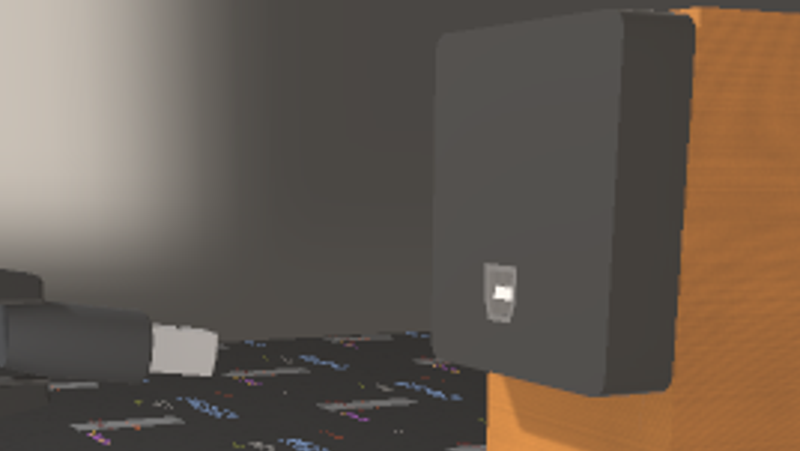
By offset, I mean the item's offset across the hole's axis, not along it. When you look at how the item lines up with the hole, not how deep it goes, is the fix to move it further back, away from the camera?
No
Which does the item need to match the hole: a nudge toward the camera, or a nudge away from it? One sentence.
It needs a nudge toward the camera.
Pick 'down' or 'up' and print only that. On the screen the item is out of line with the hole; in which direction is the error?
down
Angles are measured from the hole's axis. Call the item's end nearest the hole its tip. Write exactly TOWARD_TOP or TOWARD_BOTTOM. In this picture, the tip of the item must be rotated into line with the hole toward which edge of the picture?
TOWARD_TOP
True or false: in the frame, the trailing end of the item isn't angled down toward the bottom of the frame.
True
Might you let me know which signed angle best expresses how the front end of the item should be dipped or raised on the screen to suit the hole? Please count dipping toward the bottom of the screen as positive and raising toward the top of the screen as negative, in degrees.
-7°
